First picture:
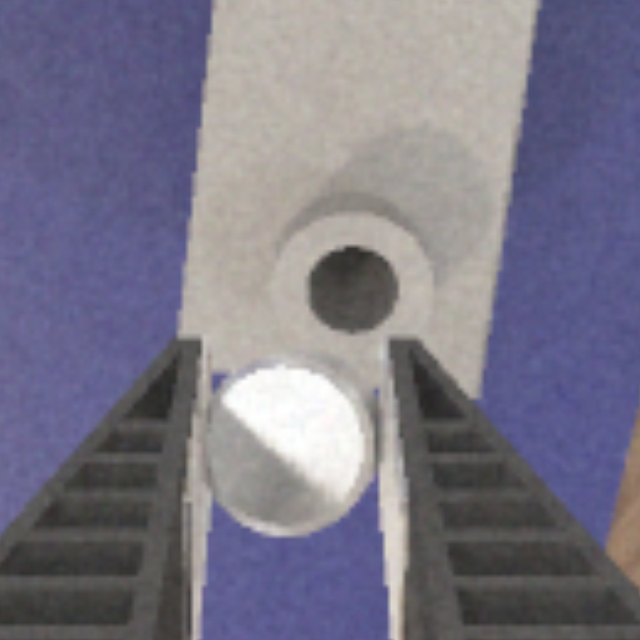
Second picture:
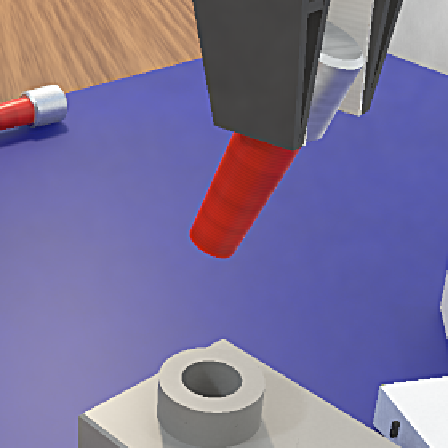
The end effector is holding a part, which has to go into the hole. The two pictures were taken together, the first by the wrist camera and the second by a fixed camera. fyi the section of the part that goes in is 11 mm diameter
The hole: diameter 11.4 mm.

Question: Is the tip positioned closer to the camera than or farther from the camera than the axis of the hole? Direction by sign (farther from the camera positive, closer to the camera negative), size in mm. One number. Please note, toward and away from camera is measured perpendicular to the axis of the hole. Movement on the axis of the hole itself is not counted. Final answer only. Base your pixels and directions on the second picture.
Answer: 5
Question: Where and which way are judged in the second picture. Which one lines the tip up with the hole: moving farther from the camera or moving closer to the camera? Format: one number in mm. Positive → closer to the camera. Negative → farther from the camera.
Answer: 5
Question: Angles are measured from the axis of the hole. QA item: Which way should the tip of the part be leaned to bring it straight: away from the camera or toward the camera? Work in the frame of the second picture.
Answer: The tip should be leaned 6° toward the camera.
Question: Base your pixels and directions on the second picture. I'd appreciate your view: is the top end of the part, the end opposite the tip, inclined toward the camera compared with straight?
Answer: Yes
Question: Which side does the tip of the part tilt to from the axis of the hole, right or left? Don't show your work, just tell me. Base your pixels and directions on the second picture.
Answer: Left
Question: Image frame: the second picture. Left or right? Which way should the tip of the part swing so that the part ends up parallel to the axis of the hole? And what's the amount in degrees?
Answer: 20 degrees right
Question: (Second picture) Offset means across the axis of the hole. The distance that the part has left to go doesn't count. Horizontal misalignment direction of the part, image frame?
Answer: left
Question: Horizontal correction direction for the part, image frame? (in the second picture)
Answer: right
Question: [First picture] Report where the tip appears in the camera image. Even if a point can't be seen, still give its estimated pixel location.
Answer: [333, 411]
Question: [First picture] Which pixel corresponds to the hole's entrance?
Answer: [352, 290]
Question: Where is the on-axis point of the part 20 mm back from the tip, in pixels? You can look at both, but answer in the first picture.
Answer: [313, 425]
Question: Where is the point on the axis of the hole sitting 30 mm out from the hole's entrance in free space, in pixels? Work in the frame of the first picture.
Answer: [361, 386]
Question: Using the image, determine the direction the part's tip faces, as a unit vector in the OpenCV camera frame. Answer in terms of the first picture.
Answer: [0.12, 0.10, 0.99]
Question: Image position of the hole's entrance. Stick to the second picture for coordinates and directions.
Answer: [211, 378]
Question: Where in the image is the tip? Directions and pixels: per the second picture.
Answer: [212, 241]
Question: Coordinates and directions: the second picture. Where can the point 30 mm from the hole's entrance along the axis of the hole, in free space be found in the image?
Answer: [223, 239]
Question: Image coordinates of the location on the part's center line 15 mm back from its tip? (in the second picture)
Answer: [247, 176]
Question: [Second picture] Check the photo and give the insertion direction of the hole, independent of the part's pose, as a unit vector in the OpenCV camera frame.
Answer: [-0.03, 0.87, 0.49]
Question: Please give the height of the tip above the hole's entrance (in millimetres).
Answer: 27
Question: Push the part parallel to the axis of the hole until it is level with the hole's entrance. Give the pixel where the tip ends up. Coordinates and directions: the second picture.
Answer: [203, 362]
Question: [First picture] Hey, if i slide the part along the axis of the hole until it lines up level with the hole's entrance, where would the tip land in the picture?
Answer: [329, 323]
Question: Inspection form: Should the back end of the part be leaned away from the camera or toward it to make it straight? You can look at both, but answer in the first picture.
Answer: The back end should be leaned 20° away from the camera.
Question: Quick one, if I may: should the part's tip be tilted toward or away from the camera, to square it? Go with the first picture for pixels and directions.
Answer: Toward
